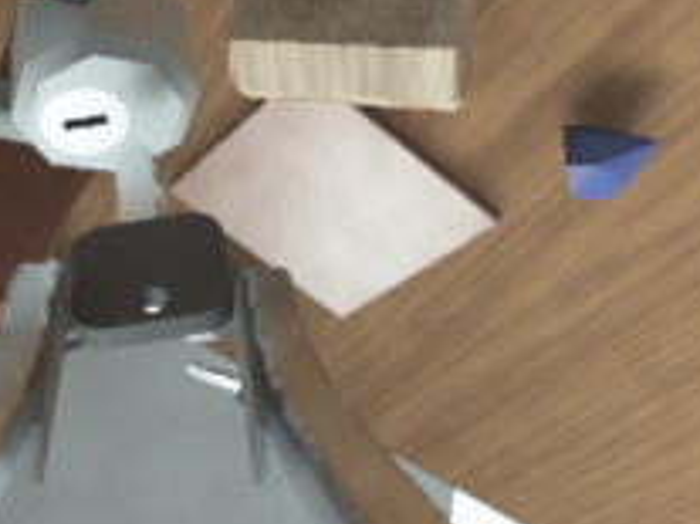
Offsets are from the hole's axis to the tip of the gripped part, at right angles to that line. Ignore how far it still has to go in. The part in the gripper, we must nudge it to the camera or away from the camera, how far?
To the camera, 2 mm.
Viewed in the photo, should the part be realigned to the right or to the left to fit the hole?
Left
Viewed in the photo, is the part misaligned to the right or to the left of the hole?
Right
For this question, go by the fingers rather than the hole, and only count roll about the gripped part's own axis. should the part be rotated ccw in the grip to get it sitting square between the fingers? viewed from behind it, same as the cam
no
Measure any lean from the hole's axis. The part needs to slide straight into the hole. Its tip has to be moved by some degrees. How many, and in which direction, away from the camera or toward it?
10 degrees, toward the camera.
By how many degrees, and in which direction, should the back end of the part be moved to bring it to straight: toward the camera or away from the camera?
10°, away from the camera
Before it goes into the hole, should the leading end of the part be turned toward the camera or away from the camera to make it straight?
toward
